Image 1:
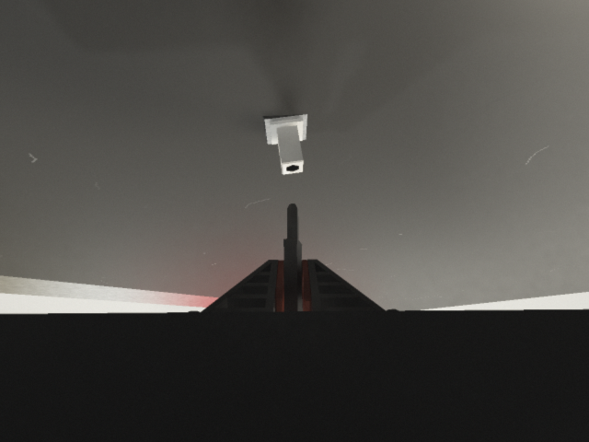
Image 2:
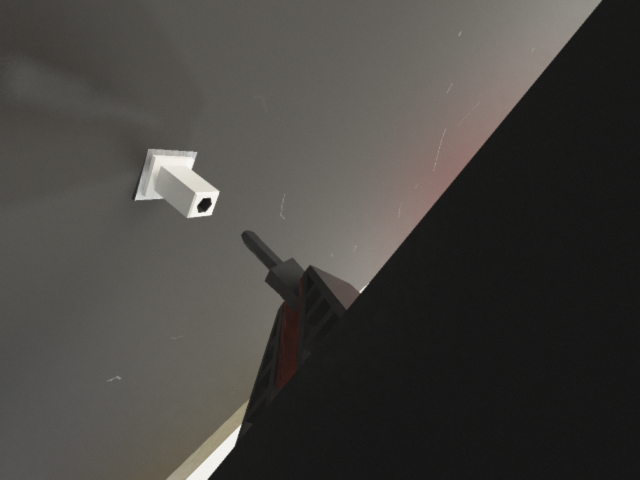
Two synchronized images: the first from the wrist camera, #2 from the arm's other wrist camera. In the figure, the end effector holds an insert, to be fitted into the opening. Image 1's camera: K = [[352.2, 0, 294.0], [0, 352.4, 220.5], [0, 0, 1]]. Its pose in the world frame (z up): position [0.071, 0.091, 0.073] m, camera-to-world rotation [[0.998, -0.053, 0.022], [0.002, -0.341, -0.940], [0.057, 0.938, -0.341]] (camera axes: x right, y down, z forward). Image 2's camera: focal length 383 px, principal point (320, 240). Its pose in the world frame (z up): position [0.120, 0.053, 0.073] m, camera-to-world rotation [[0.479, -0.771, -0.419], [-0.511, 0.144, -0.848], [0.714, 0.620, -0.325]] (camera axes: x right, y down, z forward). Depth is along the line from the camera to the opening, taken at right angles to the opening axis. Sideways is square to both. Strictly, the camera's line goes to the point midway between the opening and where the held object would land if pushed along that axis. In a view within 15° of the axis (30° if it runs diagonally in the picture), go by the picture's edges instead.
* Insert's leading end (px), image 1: (292, 204)
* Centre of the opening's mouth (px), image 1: (292, 168)
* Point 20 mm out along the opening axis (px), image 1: (301, 224)
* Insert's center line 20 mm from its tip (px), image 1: (293, 263)
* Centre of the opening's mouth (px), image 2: (204, 205)
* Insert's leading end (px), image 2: (244, 233)
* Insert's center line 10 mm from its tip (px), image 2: (270, 260)
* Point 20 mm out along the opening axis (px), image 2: (260, 250)
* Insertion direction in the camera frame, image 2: [-0.75, -0.55, 0.36]
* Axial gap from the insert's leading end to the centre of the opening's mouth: 11.4 mm
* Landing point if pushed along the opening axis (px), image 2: (214, 209)
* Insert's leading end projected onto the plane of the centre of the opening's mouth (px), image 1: (288, 174)

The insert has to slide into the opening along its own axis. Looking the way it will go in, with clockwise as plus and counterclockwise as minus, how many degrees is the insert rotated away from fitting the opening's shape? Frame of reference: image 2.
-13°

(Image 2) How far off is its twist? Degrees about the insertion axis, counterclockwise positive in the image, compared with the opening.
+13

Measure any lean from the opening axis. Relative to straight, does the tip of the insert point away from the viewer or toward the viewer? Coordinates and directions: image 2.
toward

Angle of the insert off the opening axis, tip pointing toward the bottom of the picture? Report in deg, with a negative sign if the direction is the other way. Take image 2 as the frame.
-7

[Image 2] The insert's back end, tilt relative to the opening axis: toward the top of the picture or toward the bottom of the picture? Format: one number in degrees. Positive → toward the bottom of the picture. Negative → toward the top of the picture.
7

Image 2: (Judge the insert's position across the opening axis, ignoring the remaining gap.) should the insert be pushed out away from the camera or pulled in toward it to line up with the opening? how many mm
pulled in toward the camera, 4.2 mm

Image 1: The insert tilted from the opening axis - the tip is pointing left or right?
Right

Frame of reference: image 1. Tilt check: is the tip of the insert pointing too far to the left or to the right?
right

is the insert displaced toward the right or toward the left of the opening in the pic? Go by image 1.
toward the left

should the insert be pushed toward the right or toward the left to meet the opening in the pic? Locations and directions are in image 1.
toward the right
